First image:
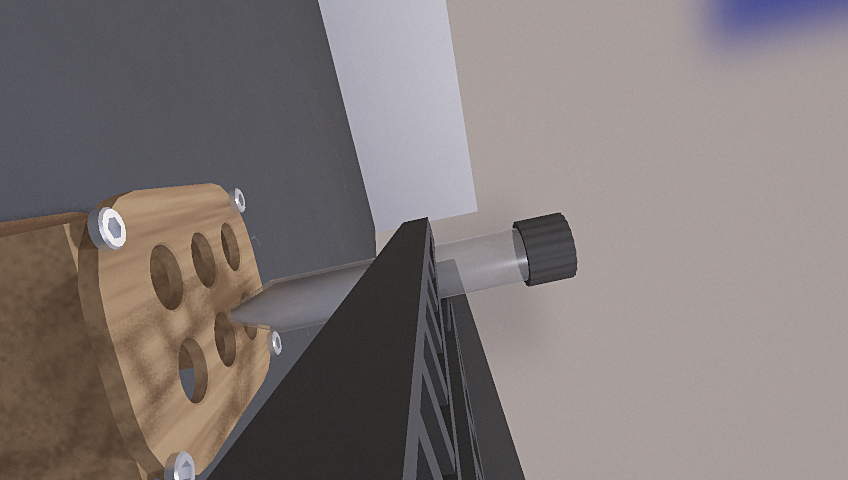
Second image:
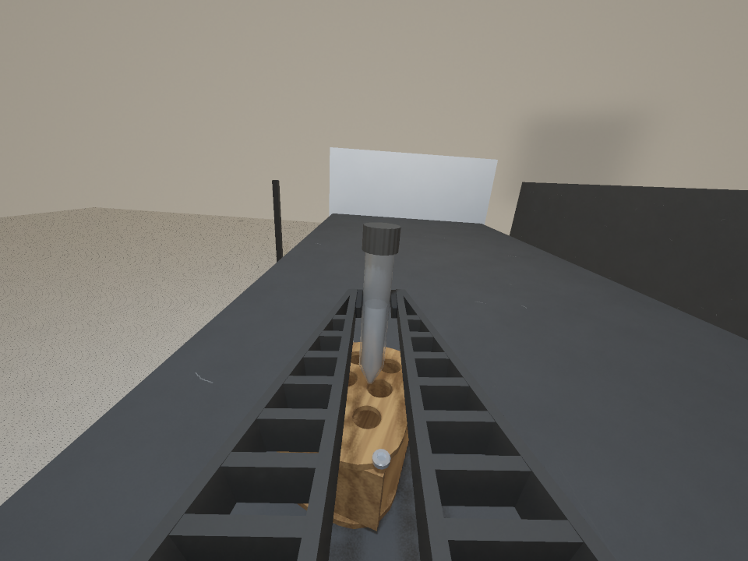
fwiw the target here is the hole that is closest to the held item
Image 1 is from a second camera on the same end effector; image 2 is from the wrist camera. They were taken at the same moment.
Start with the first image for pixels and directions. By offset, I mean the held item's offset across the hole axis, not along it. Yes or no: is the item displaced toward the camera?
Yes
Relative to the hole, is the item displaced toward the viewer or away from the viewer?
Toward the viewer
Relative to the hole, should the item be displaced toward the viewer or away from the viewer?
Away from the viewer
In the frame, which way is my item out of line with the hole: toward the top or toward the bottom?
top
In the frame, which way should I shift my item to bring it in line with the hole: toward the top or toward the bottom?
bottom
